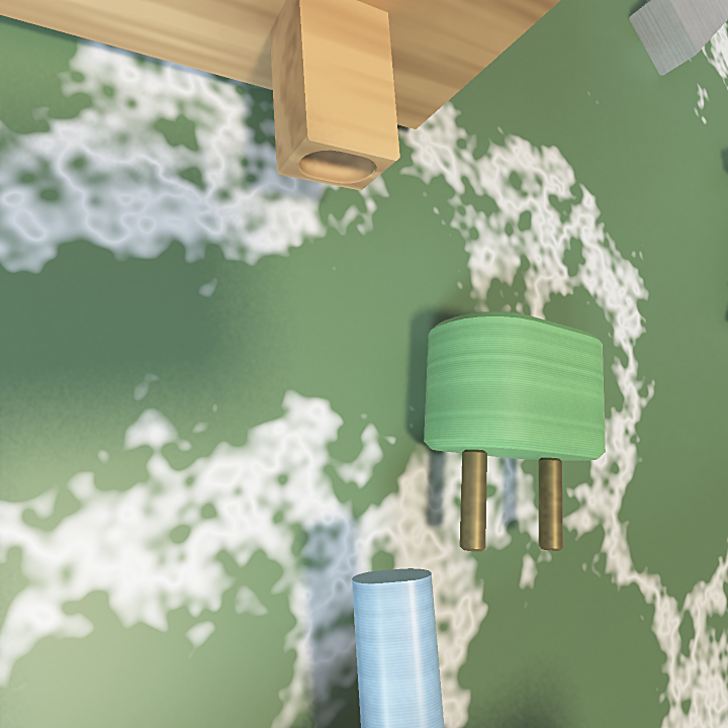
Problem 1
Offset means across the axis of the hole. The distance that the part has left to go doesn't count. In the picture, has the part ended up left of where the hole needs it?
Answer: No
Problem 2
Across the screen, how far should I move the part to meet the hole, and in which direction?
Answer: 3.6 mm to the left
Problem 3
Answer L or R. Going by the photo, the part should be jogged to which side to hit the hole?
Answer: L
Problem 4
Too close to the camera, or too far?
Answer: Too far.
